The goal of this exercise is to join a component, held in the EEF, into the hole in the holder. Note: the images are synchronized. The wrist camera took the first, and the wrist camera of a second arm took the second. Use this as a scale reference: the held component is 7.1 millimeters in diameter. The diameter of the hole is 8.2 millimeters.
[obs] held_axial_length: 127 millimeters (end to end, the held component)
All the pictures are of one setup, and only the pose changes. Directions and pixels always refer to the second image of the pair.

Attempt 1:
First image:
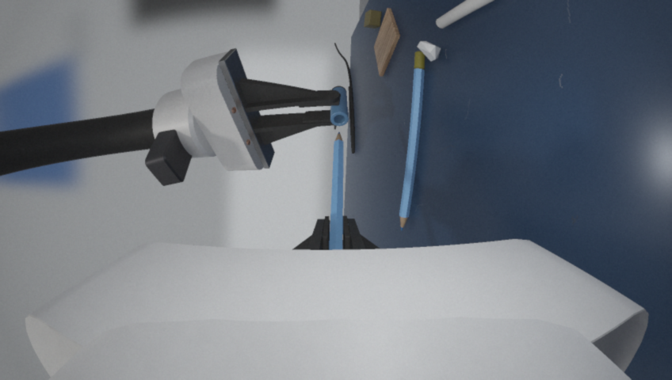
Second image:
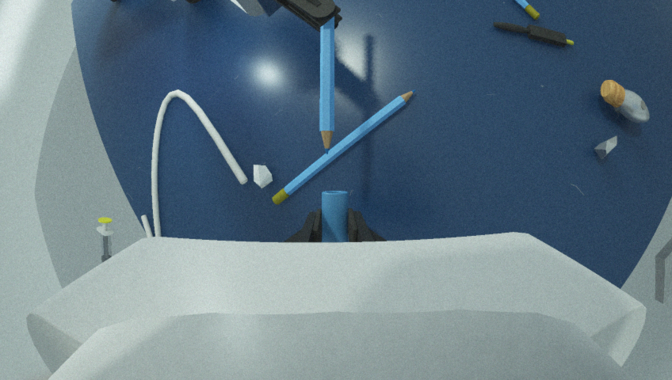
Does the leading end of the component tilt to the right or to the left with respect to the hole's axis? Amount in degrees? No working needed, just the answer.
right, 0.1°

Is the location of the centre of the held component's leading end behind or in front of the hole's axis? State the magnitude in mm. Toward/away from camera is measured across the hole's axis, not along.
in front, 0.1 mm

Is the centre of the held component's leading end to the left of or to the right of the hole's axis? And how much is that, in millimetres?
left, 3.9 mm

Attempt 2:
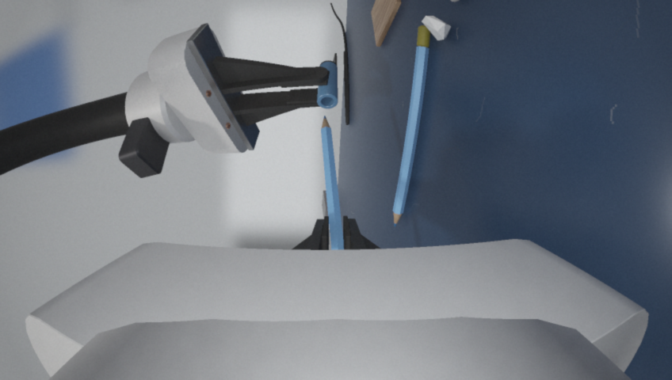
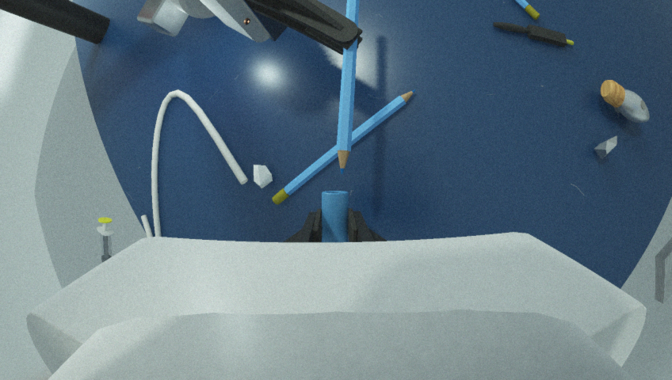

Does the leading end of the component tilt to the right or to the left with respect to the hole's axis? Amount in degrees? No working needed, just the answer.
left, 3.9°

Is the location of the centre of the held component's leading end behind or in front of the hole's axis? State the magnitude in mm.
in front, 2.1 mm

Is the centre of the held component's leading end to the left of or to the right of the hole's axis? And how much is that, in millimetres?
right, 3.4 mm
